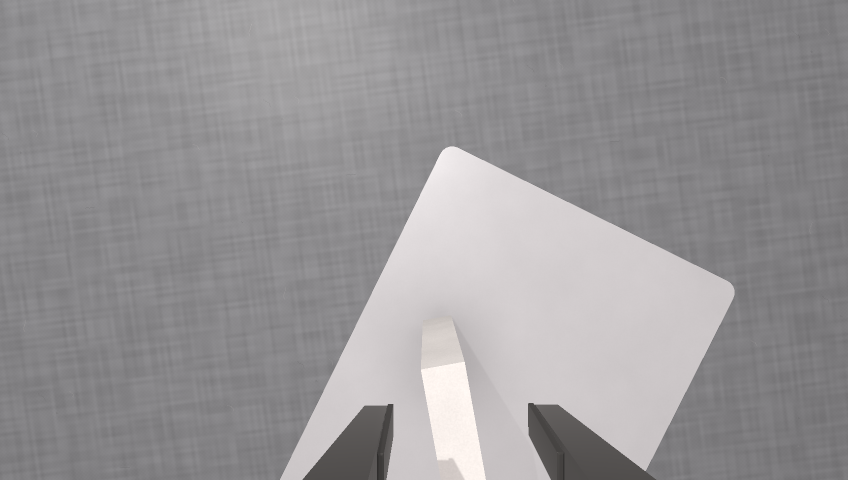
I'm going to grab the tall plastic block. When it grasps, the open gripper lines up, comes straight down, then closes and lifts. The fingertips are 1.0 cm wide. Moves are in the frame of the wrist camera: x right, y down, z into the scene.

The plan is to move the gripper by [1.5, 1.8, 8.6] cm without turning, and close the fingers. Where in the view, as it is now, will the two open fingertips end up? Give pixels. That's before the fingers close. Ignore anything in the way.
[436, 392] and [521, 392]

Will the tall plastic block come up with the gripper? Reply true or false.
false
